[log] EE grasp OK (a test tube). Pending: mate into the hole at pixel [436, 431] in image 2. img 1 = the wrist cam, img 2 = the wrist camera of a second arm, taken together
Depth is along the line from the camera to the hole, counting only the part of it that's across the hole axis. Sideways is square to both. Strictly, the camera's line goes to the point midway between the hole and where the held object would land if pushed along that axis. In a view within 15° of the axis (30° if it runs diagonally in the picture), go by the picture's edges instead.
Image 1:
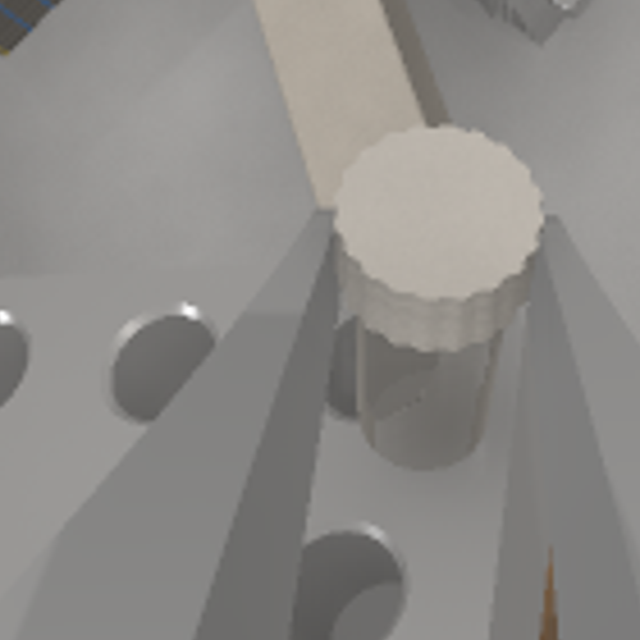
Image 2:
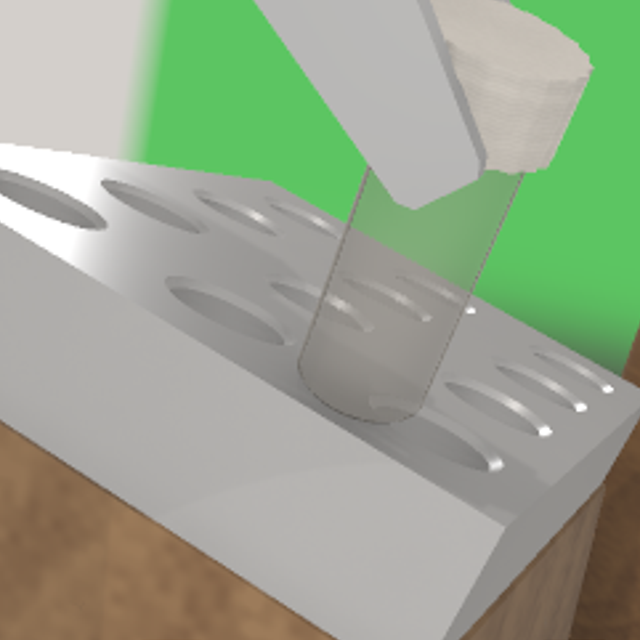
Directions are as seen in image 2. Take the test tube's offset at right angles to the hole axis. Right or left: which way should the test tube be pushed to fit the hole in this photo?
It should be pushed to the right.

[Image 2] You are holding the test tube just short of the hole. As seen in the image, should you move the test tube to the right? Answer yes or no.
Yes
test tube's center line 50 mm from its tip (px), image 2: (496, 40)
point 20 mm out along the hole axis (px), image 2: (502, 307)

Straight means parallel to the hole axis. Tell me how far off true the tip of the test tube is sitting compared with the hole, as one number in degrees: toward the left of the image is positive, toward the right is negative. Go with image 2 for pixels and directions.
-4°

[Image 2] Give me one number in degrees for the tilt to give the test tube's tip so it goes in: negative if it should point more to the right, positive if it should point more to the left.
+4°
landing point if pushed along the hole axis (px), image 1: (429, 422)
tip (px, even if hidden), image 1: (423, 413)

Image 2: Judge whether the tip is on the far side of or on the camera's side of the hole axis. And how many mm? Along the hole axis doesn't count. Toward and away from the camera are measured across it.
camera's side, 7.6 mm
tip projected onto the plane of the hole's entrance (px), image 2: (349, 402)

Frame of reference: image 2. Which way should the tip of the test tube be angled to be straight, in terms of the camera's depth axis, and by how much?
Toward the camera, 20°
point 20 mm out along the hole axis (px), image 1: (322, 288)
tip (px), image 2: (359, 384)
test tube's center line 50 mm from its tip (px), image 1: (438, 214)
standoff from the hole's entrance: 2.9 mm
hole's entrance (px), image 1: (373, 357)

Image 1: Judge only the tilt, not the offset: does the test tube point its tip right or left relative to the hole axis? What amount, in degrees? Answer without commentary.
left, 16°
